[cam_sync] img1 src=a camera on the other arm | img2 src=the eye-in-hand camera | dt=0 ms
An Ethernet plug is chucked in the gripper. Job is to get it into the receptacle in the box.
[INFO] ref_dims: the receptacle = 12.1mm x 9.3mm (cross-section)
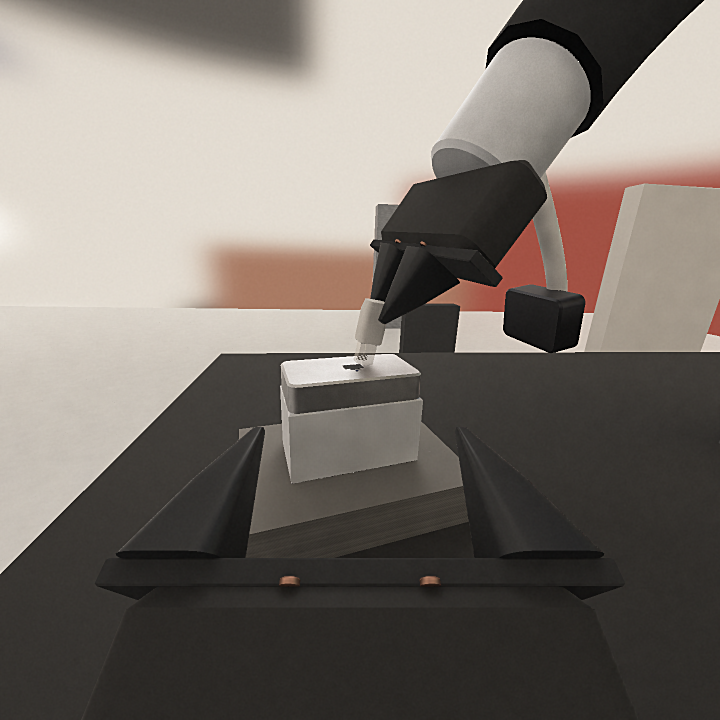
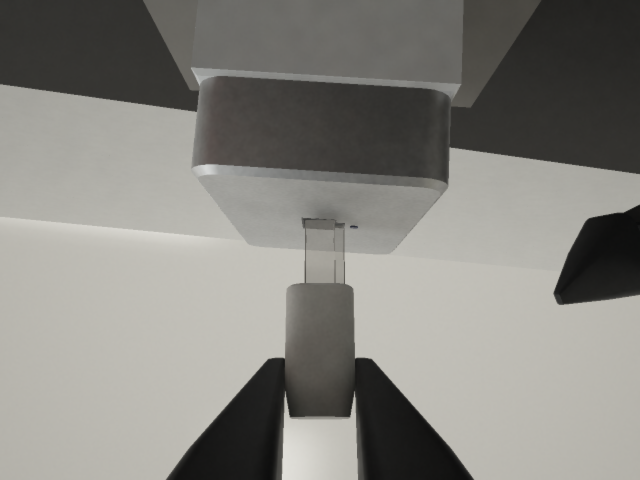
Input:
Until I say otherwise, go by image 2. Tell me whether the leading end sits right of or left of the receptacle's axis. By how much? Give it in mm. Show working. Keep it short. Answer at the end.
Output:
Leading end at (319, 228), receptacle at (318, 224)
Gap along the axis ≈ 2.4 mm
Pushed straight in, it lands at (320, 218)
Its miss has a component of 1.4 px right
Scale that way ≈ 4.2 px/mm
Offset = 1.4 / 4.2 = 0.3 mm
Answer: 0.3 mm right
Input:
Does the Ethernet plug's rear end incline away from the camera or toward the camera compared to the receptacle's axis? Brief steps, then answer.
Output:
If it were straight, the Ethernet plug would be seen about 79° from end-on
It's seen about 70° from end-on
Its rear end leans 79 - 70 = 9° toward the camera, so its leading end points away from the camera
Answer: Toward
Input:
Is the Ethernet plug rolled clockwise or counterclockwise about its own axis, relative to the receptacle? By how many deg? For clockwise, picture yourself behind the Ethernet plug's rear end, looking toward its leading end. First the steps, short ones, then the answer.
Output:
Across its leading end, its midline runs from (300, 228) to (339, 228)
Matched to the receptacle, that would run from (300, 228) to (339, 228)
So it's rolled about 0°
Answer: 0°
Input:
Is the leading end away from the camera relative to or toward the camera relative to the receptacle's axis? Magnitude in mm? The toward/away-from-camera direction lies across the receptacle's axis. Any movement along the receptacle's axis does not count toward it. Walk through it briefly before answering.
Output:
Image 2: leading end at (319, 228), receptacle at (318, 224)
Image 1: leading end at (362, 362), receptacle at (352, 366)
Let g be the gap along the axis, d the offset away from image 2's camera, and s the offset to the right in image 2
s ≈ 0.3 mm
In image 2 it looks 1.0 mm out along the axis: 0.98 g + 0.19 d = 1.0
In image 1 it looks 6.7 mm across the axis (right is positive): -0.95 d + 0.3 s = 6.7
Solving: g = 2.4 mm, d = -7.0 mm
Answer: 7.0 mm toward
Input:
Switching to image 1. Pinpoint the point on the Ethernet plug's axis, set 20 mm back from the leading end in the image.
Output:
(369, 334)
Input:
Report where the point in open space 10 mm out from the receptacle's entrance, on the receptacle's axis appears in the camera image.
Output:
(353, 352)
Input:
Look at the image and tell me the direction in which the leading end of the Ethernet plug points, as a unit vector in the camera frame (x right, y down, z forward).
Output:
[-0.21, 0.93, 0.31]
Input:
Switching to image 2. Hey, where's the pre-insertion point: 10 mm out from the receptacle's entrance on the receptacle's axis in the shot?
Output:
(316, 264)
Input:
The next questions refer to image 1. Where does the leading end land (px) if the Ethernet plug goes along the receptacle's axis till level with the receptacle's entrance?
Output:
(362, 366)
